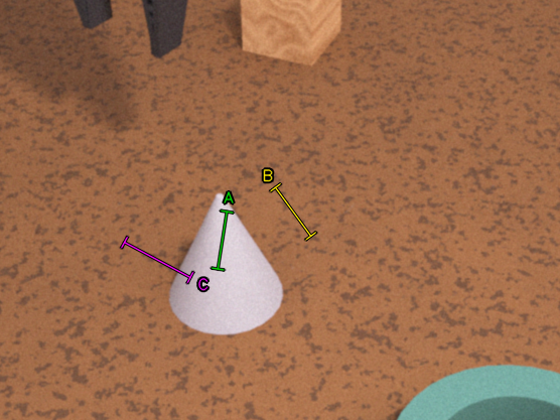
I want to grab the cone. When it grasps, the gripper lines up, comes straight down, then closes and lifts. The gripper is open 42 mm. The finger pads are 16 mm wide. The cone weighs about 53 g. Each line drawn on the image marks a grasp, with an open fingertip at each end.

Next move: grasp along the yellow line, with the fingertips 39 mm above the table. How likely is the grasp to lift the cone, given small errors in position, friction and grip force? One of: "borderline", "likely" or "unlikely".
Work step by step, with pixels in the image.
Open fingertips: [275, 187] and [310, 236]
Way in: clear.
Between the pads: nothing. They close 19 mm to the side of it.
Answer: unlikely
